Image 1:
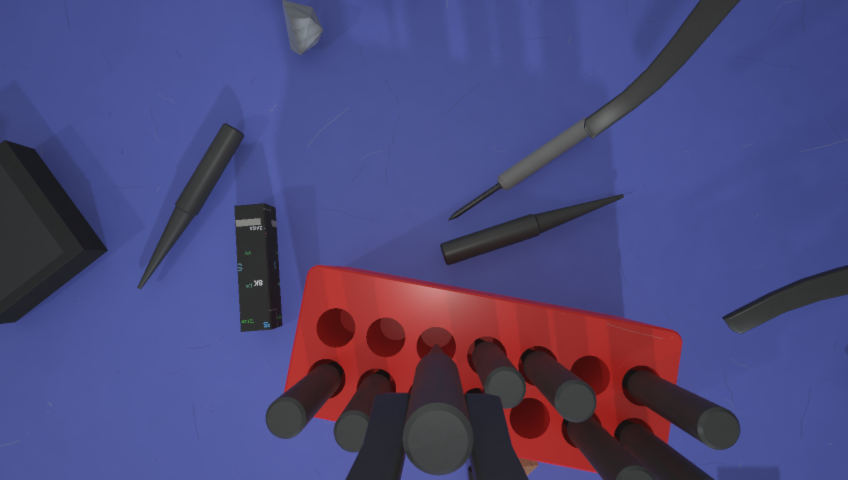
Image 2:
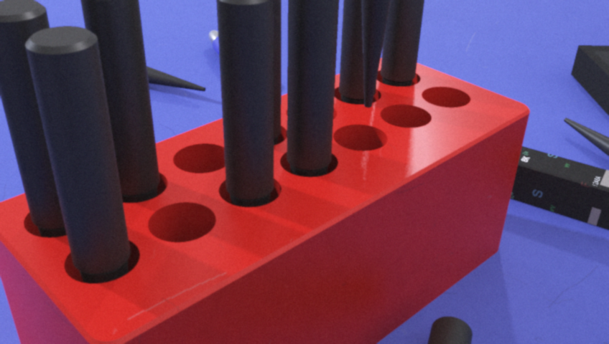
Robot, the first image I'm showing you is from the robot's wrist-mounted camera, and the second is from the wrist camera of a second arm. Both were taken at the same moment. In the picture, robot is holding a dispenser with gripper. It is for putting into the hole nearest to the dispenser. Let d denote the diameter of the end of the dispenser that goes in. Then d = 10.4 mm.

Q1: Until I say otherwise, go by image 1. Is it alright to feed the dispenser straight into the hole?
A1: Yes. It's lined up and straight, so slide it straight in.
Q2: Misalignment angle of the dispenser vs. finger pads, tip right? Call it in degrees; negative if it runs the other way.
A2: 0
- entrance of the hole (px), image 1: [436, 346]
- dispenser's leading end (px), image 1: [436, 346]
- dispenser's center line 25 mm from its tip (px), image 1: [436, 359]
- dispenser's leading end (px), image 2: [368, 106]
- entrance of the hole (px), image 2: [360, 137]
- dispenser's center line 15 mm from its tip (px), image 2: [371, 55]
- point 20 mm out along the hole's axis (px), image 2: [365, 72]
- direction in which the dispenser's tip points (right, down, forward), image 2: [-0.02, 0.84, 0.54]
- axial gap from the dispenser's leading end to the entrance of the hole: 10.5 mm
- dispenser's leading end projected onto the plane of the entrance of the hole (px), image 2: [365, 139]
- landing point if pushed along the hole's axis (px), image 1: [436, 342]
